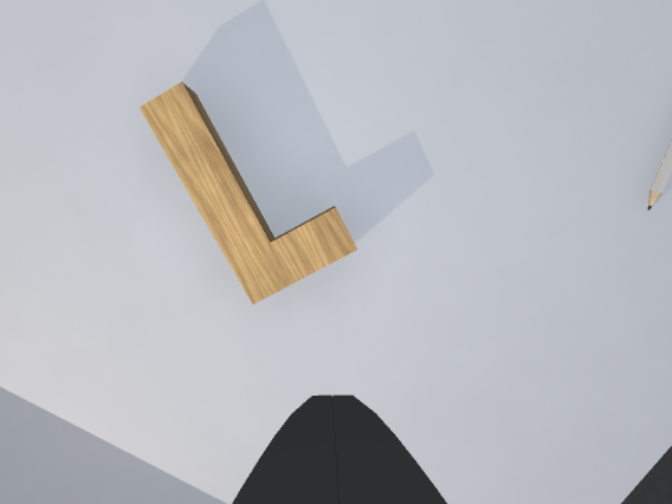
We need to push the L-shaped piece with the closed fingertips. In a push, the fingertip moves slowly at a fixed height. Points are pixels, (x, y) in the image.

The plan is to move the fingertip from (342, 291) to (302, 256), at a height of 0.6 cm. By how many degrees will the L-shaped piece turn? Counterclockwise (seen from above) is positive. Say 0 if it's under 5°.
0
